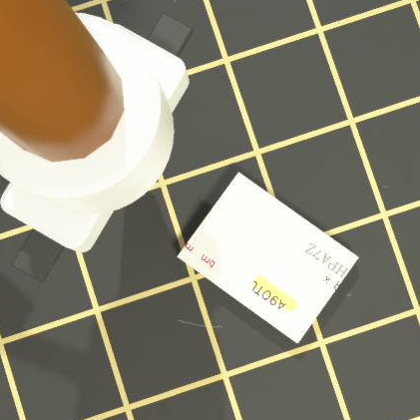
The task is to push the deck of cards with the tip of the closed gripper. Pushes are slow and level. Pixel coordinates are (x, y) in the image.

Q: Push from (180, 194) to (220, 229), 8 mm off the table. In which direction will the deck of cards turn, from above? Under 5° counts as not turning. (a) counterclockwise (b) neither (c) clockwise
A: b
